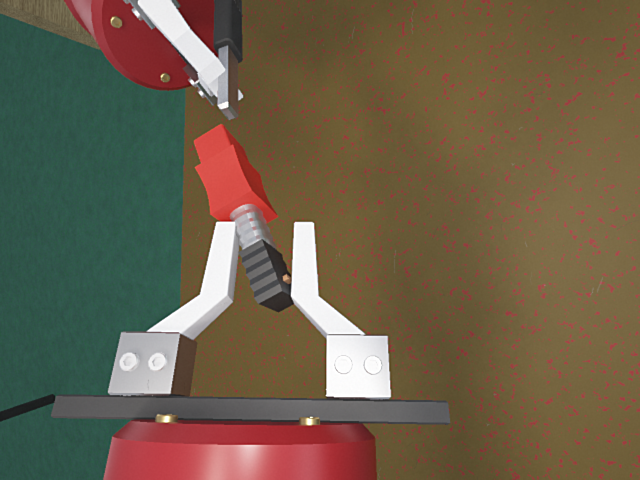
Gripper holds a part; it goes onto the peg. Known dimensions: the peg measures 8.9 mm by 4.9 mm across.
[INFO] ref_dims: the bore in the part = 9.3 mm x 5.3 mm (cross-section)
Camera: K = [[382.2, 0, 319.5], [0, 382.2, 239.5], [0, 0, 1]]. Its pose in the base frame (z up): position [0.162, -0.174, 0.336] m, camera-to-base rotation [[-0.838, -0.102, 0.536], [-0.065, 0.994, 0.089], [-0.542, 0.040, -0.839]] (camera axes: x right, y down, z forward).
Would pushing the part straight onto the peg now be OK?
No. Tilt the part's back end 15.7° to the left and 7.3° further from the camera, pivoting on its leading end. Move the part 3.3 mm to the right and 3.1 mm nearer to the camera. Then slide it straight on.
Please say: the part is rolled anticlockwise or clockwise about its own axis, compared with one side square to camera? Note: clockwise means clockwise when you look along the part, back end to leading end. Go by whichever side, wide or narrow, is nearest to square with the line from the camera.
anticlockwise
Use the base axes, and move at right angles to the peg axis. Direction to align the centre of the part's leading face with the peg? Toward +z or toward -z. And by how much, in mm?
0.6 mm -z
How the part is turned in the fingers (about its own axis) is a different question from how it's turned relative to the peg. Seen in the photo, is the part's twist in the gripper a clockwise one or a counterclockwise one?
It's a counterclockwise twist.
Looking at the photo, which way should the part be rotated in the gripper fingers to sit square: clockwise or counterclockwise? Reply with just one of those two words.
clockwise
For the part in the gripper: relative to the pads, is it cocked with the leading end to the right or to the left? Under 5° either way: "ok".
left
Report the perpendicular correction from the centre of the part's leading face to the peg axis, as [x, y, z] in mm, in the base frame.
[-4.1, -1.7, -0.6]
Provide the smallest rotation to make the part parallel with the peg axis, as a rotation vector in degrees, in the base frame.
[5, 8, -15]
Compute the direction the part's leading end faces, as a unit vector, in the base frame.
[0.65, -0.74, -0.20]
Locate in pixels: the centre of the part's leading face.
(219, 144)
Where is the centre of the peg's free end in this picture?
(228, 113)
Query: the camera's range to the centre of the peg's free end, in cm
16.6 cm
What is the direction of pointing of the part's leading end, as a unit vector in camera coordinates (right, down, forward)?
[-0.39, -0.81, 0.45]
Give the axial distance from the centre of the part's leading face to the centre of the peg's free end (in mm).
13.6
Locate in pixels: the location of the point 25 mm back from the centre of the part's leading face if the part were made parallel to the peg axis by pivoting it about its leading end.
(218, 199)
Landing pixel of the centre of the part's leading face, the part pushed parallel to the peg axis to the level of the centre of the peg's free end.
(219, 118)
